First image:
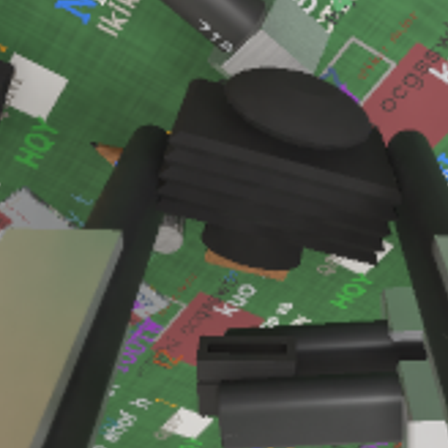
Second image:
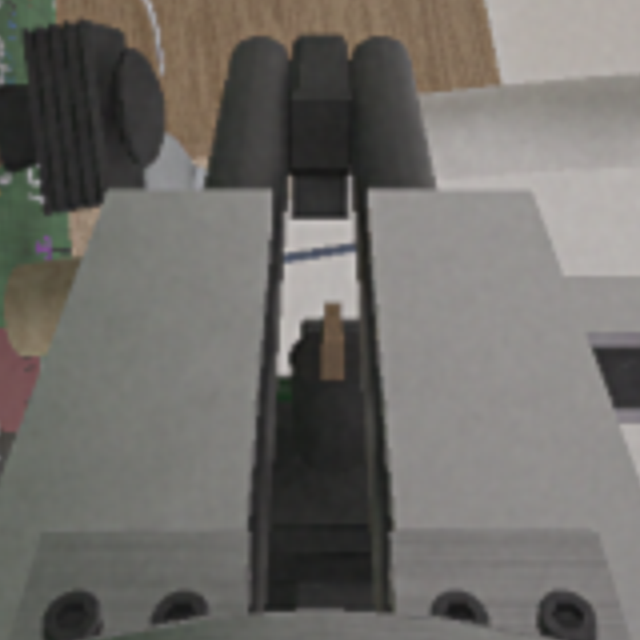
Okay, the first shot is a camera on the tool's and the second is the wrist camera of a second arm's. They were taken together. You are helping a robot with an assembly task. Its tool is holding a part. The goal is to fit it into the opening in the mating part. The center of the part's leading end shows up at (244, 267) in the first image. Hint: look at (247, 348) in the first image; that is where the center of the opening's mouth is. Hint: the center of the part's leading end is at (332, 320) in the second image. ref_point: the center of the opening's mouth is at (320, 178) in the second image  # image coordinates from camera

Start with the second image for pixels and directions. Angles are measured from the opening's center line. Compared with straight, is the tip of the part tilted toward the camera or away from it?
The tip is tilted 16° away from the camera.
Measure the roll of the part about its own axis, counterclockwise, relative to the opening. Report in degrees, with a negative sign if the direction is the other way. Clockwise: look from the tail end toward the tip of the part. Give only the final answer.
0
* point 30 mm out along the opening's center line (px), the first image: (247, 265)
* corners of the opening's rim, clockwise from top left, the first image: (208, 342), (286, 343), (286, 353), (207, 352)
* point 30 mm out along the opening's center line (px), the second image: (320, 317)
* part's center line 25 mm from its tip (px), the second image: (332, 446)
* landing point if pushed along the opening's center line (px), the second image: (333, 177)
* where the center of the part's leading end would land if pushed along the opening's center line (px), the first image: (244, 354)
